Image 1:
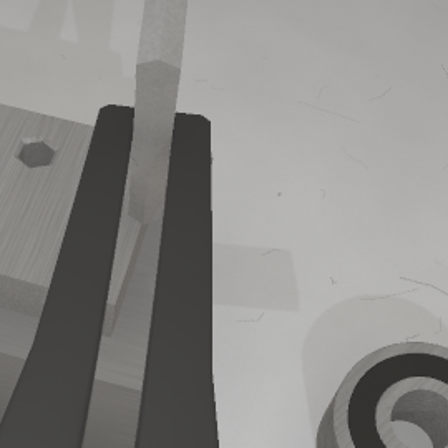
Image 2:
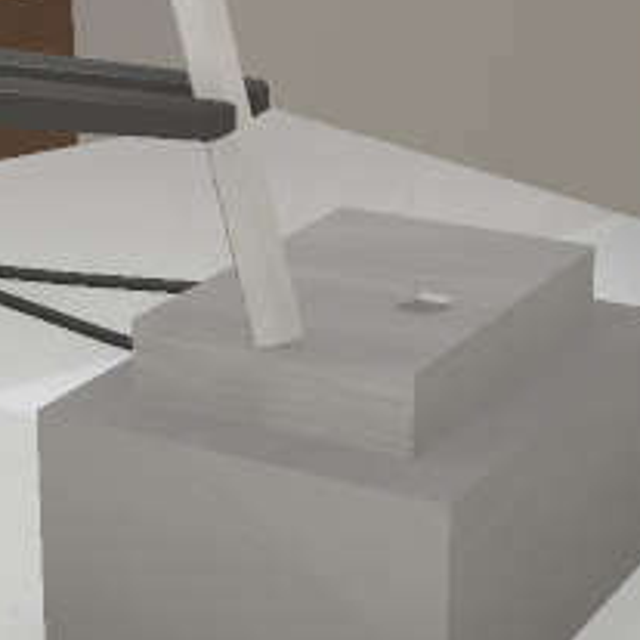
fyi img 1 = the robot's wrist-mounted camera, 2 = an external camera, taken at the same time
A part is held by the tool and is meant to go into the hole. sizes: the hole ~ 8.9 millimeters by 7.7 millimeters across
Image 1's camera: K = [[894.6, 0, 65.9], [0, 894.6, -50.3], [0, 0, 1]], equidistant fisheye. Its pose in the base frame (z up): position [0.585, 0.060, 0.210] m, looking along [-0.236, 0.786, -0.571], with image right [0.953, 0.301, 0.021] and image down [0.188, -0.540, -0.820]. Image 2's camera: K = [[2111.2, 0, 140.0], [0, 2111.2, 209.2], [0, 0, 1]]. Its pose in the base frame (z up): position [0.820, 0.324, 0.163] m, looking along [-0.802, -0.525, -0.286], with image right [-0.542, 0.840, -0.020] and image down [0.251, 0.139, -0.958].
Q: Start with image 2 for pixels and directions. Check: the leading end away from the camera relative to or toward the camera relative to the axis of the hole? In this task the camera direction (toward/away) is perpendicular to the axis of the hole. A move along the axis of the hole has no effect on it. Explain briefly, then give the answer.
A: Image 2: leading end at [278, 341], hole at [423, 303]
Image 1: leading end at [145, 209], hole at [36, 151]
Let g be the gap along the axis, d the offset away from image 2's camera, and s the offset to the right in image 2
s ≈ -21.4 mm
In image 2 it looks -6.1 mm out along the axis: 0.94 g + 0.33 d + 0.01 s = -6.1
In image 1 it looks 23.6 mm across the axis (right is positive): -0.99 d - 0.14 s = 23.6
Solving: g = 1.0 mm, d = -20.8 mm
Answer: toward
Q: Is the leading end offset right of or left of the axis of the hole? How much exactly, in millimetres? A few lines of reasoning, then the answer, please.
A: Leading end at [278, 341], hole at [423, 303]
Gap along the axis ≈ 1.0 mm
Pushed straight in, it lands at [278, 348]
Its miss has a component of 143.8 px left
Scale that way ≈ 6.7 px/mm
Offset = 143.8 / 6.7 = 21.5 mm
Answer: left, 21.5 mm
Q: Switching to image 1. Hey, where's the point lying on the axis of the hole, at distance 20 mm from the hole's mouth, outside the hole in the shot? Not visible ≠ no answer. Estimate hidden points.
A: [36, 89]
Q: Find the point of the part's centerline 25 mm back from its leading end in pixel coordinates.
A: [150, 155]
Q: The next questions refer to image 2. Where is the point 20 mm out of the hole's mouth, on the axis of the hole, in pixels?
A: [425, 178]
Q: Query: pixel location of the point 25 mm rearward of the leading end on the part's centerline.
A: [239, 176]
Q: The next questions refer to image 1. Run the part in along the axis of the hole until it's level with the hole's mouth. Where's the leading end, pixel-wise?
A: [144, 211]
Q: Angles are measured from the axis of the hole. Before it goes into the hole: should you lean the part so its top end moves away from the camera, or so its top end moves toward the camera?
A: away
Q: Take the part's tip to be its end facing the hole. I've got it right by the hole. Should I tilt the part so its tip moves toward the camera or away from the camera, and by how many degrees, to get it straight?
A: Tip toward the camera, 14°
